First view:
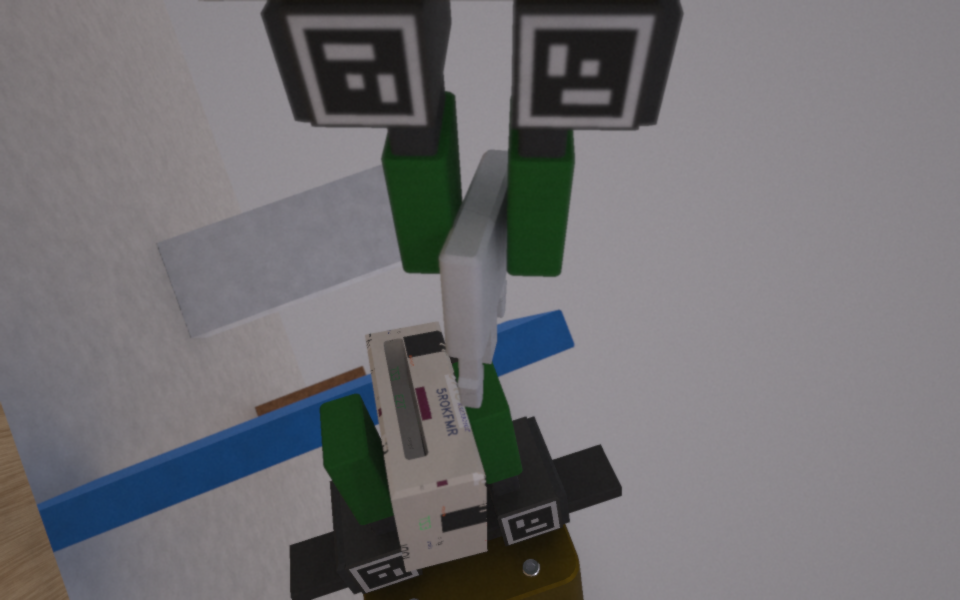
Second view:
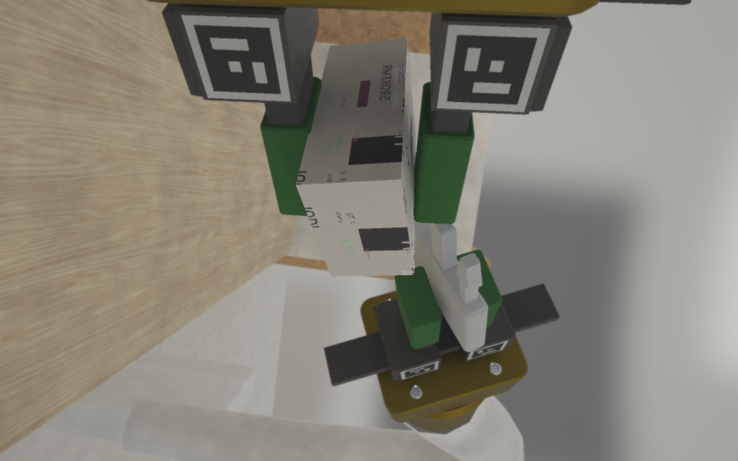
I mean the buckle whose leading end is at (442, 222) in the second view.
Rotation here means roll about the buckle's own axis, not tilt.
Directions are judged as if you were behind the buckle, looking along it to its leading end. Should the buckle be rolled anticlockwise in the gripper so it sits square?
yes
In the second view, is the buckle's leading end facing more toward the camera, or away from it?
toward
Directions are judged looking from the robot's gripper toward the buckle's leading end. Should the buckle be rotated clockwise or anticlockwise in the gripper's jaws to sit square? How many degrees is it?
anticlockwise, 8°
